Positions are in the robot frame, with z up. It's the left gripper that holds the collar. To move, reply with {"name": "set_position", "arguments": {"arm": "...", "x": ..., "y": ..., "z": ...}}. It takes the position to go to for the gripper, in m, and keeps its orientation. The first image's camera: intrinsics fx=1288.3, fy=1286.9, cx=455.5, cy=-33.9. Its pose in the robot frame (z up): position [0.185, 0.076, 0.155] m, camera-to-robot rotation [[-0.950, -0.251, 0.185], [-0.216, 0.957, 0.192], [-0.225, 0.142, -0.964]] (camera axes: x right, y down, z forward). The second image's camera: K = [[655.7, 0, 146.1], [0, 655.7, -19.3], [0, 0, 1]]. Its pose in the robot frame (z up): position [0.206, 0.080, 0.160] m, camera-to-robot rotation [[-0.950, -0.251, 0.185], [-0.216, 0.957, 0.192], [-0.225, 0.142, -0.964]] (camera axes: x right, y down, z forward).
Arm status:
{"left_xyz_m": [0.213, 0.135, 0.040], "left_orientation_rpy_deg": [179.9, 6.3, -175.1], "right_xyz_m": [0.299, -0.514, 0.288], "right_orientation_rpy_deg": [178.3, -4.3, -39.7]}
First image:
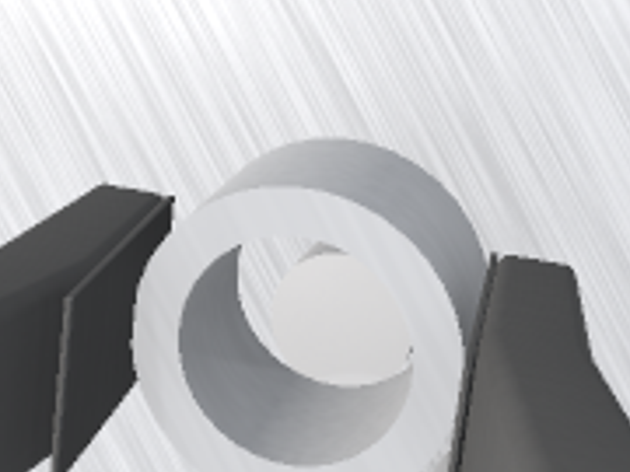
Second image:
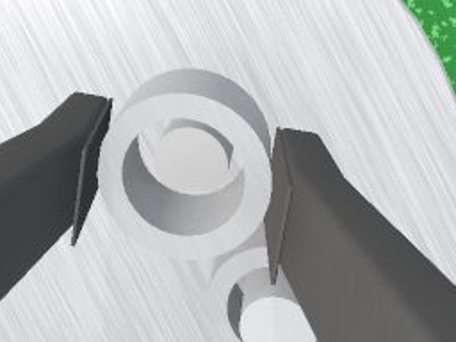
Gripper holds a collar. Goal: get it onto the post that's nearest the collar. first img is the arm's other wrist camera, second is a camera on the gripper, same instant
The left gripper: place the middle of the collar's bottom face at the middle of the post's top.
{"name": "set_position", "arguments": {"arm": "left", "x": 0.212, "y": 0.140, "z": 0.038}}
